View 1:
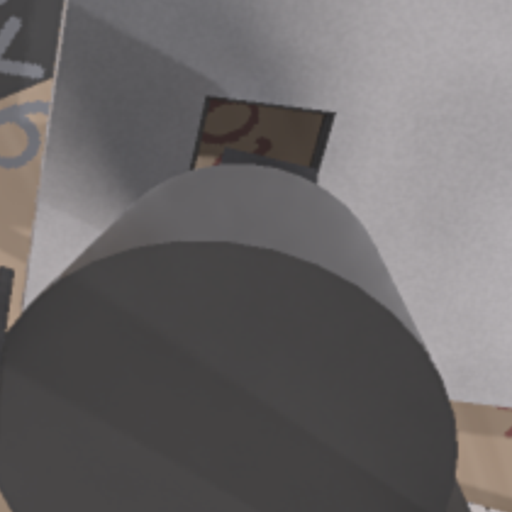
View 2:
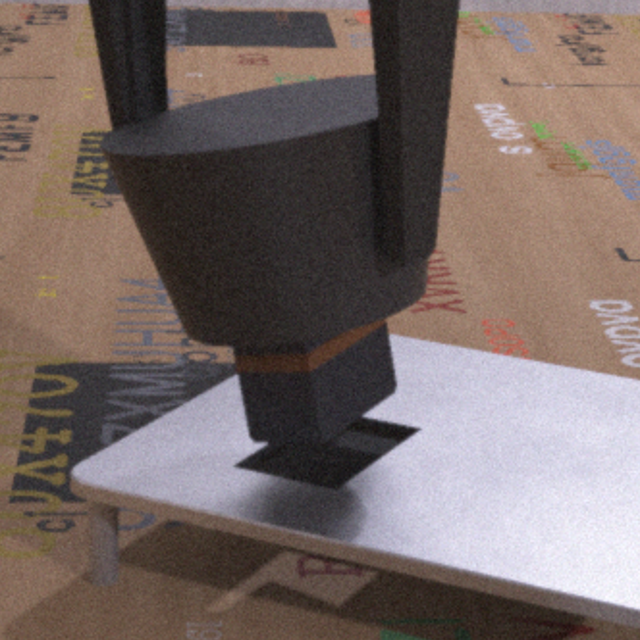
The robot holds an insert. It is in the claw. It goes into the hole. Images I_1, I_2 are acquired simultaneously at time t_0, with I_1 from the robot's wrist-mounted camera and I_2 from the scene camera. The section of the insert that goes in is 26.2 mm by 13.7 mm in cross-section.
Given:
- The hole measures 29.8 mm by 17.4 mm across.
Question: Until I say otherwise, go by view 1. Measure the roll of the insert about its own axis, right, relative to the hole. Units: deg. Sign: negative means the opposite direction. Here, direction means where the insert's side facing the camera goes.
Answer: 1

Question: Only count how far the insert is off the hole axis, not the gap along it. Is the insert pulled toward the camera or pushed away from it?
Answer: pushed

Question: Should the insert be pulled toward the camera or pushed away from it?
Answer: pulled

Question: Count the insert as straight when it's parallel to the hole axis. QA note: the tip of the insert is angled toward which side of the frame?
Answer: Right

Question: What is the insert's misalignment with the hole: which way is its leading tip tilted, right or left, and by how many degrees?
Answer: Right, 11 degrees

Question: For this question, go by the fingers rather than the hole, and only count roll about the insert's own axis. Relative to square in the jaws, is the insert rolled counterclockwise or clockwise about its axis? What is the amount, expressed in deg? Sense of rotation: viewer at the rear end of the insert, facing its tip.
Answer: counterclockwise, 13°

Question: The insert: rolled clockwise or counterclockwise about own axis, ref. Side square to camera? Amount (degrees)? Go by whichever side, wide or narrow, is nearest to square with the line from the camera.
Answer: clockwise, 5°
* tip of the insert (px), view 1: [249, 229]
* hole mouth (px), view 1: [247, 198]
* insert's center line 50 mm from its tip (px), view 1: [209, 442]
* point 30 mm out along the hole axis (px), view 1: [271, 307]
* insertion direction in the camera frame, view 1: [0.04, -0.56, 0.82]
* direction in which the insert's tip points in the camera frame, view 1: [0.24, -0.56, 0.79]
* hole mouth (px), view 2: [329, 447]
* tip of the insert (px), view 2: [326, 417]
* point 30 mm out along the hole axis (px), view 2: [334, 276]
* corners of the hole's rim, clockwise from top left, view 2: [239, 465], [325, 411], [415, 429], [334, 486]
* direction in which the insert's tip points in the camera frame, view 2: [0.15, 0.96, 0.23]
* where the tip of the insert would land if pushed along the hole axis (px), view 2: [325, 451]
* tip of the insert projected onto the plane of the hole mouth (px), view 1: [245, 210]
